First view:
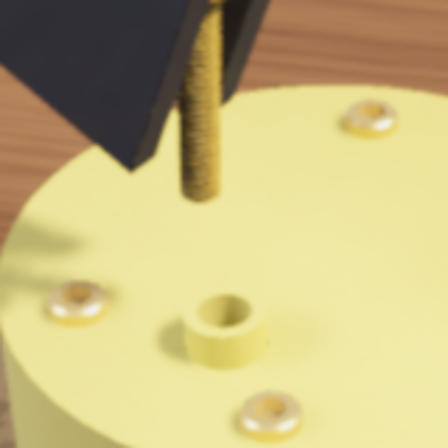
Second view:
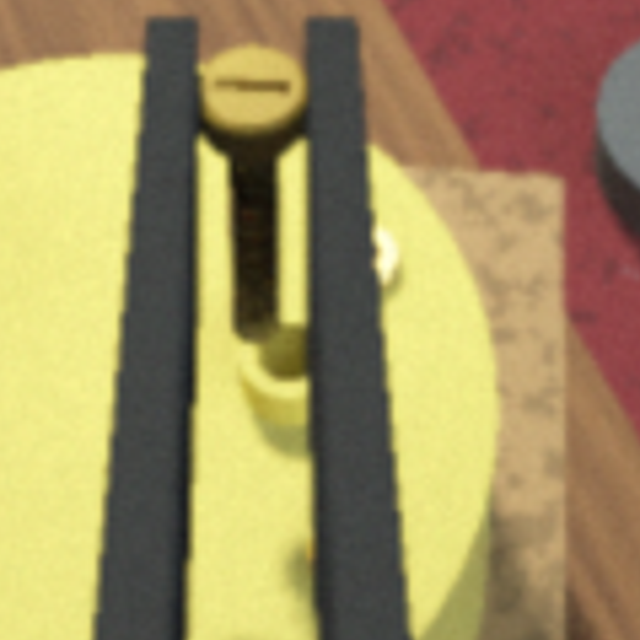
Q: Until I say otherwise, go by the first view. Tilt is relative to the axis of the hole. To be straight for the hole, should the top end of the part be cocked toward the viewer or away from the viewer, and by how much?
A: Away from the viewer, 3°

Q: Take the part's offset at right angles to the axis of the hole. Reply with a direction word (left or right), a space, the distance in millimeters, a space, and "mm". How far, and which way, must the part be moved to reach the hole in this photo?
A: right 1.5 mm

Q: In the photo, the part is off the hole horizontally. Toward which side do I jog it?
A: The right side

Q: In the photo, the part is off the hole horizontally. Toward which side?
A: The left side

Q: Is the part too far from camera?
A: Yes

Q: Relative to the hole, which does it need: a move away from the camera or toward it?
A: toward

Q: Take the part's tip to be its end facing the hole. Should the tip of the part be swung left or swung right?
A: It should be swung right.

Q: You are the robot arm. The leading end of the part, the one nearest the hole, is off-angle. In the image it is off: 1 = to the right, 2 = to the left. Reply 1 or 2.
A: 2
